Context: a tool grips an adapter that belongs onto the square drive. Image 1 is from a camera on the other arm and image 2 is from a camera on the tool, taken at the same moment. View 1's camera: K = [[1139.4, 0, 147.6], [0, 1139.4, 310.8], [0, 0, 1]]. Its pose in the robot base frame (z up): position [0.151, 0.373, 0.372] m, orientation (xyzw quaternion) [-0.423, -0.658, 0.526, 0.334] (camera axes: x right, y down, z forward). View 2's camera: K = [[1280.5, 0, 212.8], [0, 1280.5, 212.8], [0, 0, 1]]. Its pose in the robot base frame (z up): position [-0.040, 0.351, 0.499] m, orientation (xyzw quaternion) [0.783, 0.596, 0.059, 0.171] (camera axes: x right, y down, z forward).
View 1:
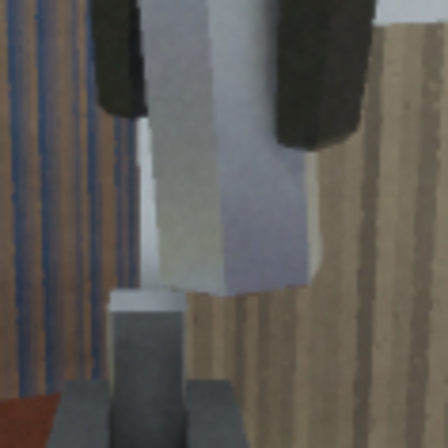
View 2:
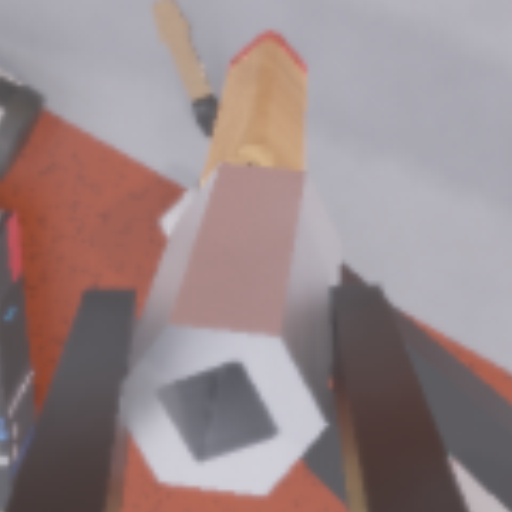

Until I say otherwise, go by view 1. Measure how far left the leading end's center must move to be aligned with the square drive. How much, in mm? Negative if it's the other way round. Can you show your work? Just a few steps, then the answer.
Leading end at [242, 275], square drive at [148, 300]
Gap along the axis ≈ 1.0 mm
Pushed straight on, it lands at [242, 282]
Its miss has a component of 93.9 px right
Scale that way ≈ 7.89 px/mm
Offset = 93.9 / 7.89 = 11.9 mm
=> 11.9
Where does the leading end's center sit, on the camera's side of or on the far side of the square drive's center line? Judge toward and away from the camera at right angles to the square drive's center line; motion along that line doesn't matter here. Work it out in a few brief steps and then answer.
View 1: leading end at [242, 275], square drive at [148, 300]
View 2: leading end at [257, 232], square drive at [232, 331]
Let g be the gap along the axis, d the offset away from view 1's camera, and s the offset to the right in view 1
s ≈ 11.9 mm
In view 1 it looks 3.3 mm out along the axis: 0.97 g + 0.26 d - 0.01 s = 3.3
In view 2 it looks -13.1 mm out along the axis: 0.46 g - 0.62 d - 0.64 s = -13.1
Solving: g = 1.0 mm, d = 9.6 mm
=> Far side
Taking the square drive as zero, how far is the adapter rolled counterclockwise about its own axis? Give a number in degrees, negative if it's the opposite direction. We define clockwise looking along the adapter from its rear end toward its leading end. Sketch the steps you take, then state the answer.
Across its leading end, its midline runs from [171, 275] to [315, 274]
Matched to the square drive, that would run from [169, 280] to [315, 269]
So it's rolled about 15° clockwise
=> -15
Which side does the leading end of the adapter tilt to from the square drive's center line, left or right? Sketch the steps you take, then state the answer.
Leading end at [242, 275]
30 mm back along its center line: [229, 39]
If it were straight, that would be at [247, 39]
The difference has a component of 18.9 px left
At about 8.14 px/mm, that's 18.9 / 8.14 = 2.3 mm
Its rear end leans asin(2.3 / 30) = 4° that way, so its leading end points right
=> Right
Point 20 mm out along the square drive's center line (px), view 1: [148, 137]
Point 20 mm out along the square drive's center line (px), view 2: [222, 405]
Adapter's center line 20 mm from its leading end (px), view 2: [241, 307]
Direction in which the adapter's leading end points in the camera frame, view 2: [0.13, -0.42, 0.90]
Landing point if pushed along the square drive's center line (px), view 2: [258, 230]
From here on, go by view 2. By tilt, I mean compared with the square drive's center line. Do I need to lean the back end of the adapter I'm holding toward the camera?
Yes.
